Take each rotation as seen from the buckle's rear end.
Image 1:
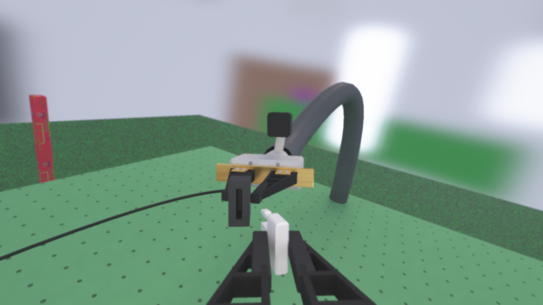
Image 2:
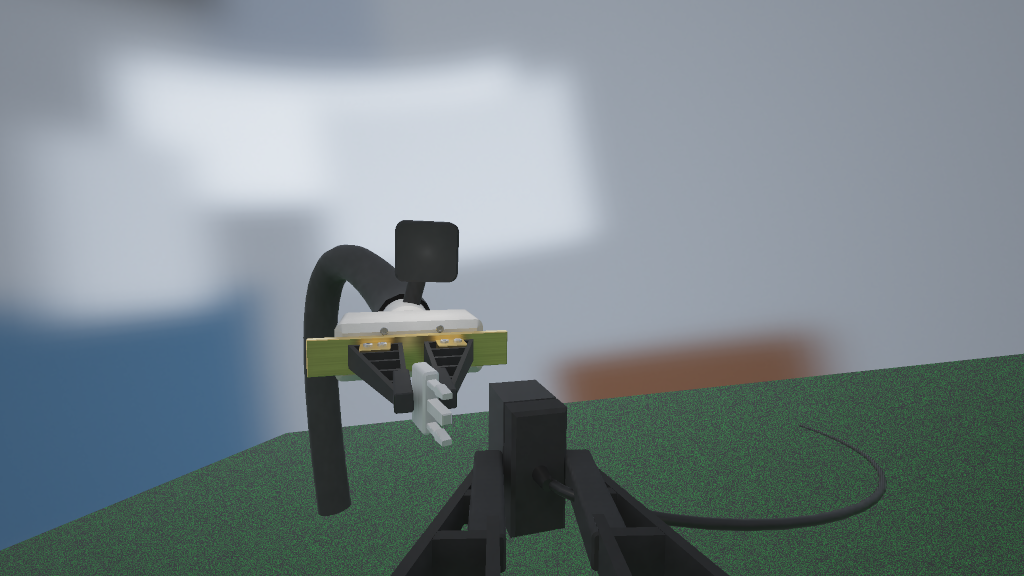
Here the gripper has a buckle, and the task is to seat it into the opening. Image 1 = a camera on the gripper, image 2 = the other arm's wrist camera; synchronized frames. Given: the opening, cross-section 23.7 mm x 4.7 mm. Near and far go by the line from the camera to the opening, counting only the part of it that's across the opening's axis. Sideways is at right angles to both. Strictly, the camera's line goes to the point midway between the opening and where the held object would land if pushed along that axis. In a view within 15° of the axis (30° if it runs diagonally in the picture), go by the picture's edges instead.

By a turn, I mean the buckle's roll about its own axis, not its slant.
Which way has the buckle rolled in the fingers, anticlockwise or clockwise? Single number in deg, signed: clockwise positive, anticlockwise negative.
0
